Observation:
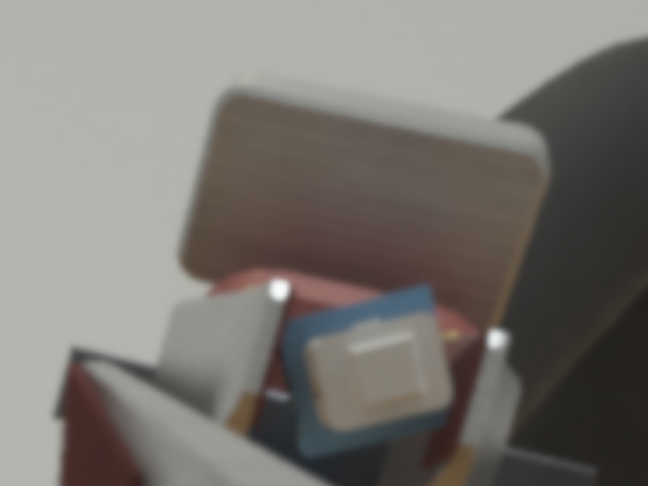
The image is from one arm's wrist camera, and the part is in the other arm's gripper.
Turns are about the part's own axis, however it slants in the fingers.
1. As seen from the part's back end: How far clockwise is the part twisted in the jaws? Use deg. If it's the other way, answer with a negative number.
27.9
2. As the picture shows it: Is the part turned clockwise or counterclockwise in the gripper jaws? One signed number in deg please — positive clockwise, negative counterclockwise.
-27.9
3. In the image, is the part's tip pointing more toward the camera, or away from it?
Toward
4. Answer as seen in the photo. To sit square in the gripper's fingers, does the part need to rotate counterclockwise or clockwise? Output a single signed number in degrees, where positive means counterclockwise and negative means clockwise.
-27.9
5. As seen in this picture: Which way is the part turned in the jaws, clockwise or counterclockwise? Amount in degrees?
27.9° counterclockwise
